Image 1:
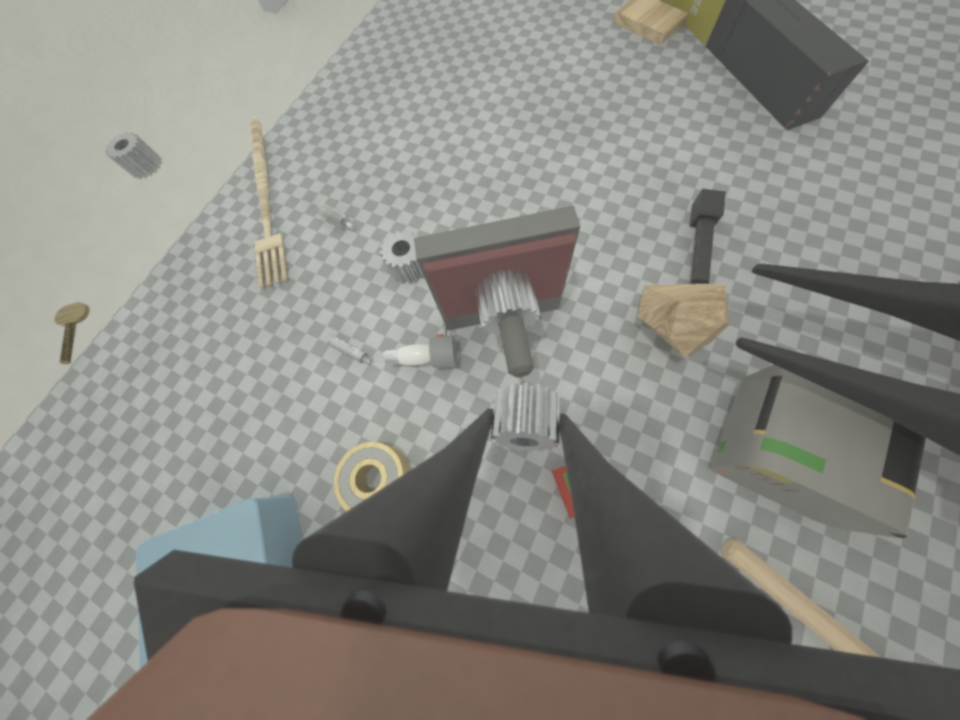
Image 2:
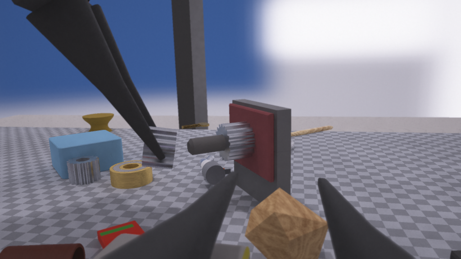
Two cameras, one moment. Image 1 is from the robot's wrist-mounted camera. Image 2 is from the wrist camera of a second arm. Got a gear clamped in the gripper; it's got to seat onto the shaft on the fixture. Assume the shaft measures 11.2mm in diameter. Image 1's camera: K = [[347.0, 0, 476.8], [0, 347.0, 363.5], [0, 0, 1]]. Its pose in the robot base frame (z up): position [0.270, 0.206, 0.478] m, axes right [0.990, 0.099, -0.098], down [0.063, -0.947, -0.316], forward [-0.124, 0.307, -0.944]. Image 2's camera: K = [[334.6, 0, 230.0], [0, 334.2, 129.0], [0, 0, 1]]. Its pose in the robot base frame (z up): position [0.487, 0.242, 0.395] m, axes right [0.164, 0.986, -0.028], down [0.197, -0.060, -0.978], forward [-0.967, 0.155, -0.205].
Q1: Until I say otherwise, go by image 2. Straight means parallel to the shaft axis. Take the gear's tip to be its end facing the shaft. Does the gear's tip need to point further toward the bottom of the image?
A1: No
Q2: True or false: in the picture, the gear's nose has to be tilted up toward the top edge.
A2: True
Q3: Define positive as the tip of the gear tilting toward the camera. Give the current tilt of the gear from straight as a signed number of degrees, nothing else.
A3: 12
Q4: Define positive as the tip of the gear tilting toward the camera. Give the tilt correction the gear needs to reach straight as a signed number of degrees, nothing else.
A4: -12
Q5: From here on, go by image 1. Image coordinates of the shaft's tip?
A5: [522, 374]
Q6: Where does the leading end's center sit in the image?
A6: [526, 396]
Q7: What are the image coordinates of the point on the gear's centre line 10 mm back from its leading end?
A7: [525, 419]
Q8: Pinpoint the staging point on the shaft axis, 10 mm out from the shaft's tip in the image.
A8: [527, 397]
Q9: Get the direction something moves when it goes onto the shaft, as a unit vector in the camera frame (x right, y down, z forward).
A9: [-0.16, -0.93, 0.33]
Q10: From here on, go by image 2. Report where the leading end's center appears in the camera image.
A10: [174, 149]
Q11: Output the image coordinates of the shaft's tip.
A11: [188, 147]
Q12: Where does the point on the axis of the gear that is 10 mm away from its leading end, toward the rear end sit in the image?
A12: [158, 147]
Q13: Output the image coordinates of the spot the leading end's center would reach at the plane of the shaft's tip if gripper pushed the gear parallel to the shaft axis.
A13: [188, 147]
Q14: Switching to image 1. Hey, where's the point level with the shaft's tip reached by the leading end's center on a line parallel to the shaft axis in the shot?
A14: [522, 374]
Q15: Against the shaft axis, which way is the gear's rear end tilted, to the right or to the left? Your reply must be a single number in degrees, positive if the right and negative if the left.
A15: -14
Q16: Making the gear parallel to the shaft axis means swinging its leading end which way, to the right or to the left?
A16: left
